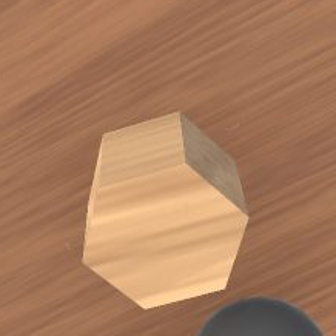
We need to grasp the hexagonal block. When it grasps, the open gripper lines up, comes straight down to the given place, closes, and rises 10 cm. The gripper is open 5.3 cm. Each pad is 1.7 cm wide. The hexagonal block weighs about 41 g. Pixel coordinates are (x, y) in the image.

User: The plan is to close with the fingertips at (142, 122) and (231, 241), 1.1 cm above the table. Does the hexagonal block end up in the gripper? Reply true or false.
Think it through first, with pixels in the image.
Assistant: Way in: clear.
The fingers overlap it by 2.8 cm from their tips.
Width at the pads: 4.7 cm
Once gripped, the pads press on it about 10° from head-on.
Weight: about 41 g
Center of mass: (162, 209), 1.0 cm horizontally from the middle of where it's gripped
The pads can hold that.
Answer: true
